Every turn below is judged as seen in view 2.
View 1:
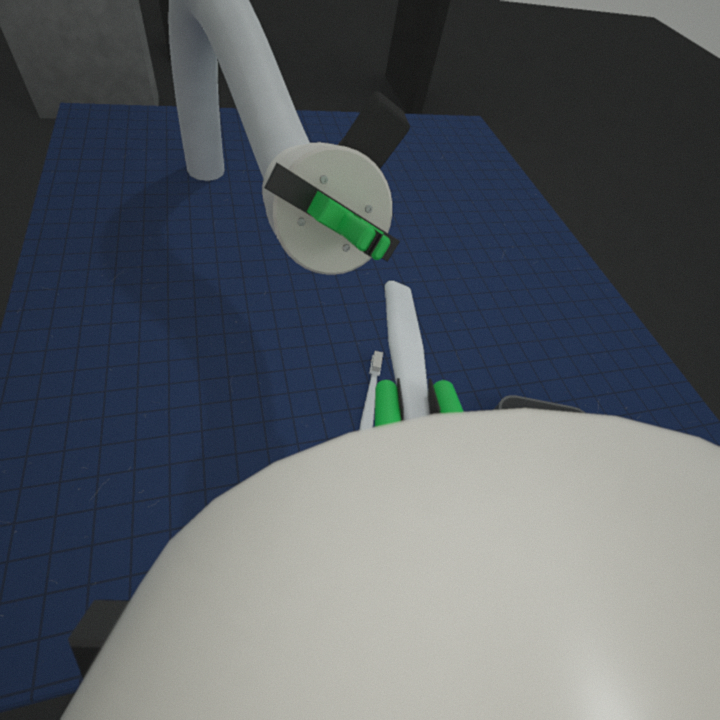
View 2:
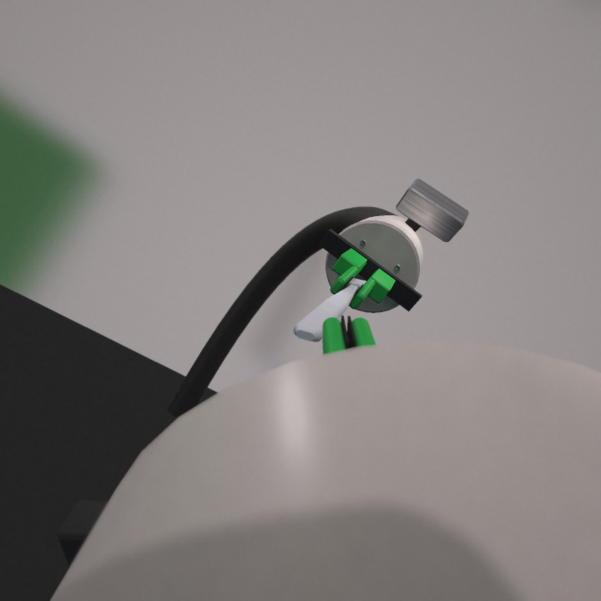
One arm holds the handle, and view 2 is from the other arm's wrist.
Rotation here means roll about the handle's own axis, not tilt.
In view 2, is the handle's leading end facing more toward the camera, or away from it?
toward
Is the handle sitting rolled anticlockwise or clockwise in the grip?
anticlockwise
